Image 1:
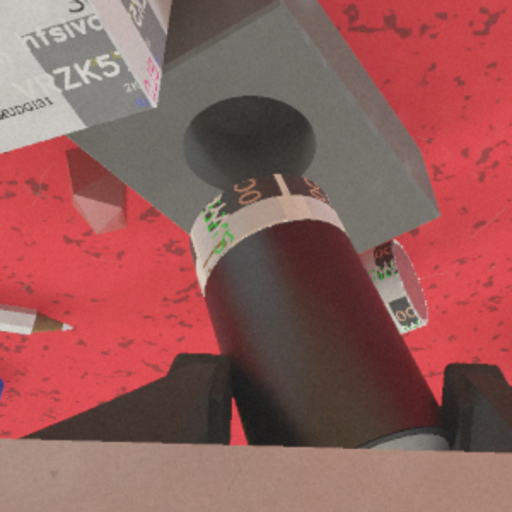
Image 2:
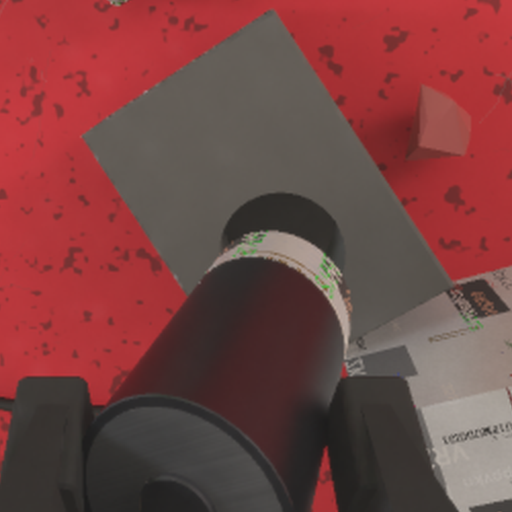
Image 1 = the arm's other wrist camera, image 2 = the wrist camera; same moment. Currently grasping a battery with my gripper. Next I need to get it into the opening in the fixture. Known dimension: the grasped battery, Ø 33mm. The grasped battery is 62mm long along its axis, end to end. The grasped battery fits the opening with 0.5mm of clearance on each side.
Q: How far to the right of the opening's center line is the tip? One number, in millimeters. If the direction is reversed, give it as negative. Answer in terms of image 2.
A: -2.0
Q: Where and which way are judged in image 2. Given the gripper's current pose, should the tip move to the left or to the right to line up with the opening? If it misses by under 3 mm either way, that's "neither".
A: neither
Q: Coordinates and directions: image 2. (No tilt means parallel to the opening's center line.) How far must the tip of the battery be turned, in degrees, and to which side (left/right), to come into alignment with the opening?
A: 15.0 degrees, left
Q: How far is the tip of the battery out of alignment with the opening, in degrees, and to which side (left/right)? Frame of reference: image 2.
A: 15.0 degrees, right
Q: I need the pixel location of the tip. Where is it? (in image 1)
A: (261, 228)
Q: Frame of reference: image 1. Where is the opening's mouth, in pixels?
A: (250, 148)
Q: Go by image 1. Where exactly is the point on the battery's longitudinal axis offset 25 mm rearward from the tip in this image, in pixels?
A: (297, 315)
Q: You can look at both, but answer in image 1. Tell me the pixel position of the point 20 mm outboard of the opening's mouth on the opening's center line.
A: (252, 204)
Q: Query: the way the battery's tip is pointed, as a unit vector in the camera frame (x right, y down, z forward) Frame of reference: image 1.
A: [-0.39, -0.62, 0.68]
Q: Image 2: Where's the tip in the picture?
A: (278, 300)
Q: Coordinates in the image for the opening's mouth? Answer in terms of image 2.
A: (281, 253)
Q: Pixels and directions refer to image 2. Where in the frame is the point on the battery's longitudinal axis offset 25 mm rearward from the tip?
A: (249, 362)
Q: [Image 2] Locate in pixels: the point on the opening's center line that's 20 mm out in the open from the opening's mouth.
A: (285, 286)
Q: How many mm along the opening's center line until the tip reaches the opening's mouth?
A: 27.5 mm
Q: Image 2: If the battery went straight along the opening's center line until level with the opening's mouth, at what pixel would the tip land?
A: (274, 252)
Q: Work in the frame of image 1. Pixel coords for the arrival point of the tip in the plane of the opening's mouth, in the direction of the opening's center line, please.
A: (258, 147)
